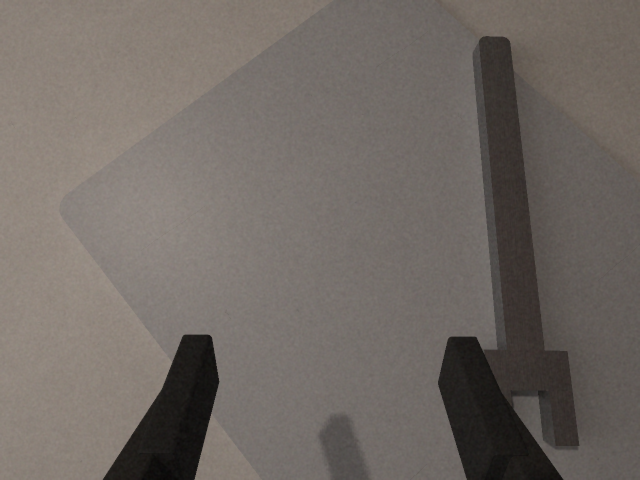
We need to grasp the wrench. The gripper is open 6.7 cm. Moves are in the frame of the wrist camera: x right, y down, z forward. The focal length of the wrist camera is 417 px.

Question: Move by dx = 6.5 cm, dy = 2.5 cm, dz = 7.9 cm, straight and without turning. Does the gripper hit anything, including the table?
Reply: Yes
